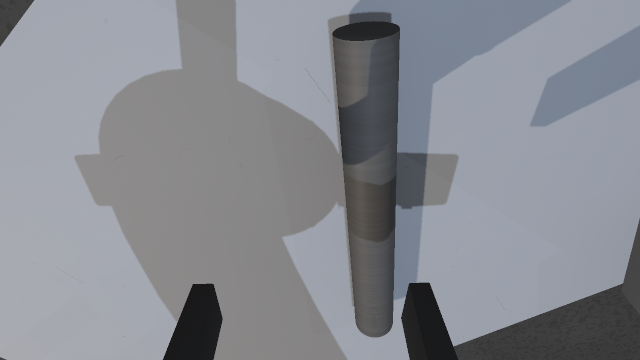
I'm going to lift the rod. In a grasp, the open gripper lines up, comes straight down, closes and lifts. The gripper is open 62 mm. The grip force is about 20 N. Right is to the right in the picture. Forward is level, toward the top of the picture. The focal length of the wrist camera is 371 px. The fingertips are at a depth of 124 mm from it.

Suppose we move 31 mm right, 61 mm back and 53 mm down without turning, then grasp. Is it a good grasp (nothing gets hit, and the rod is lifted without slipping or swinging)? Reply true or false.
true
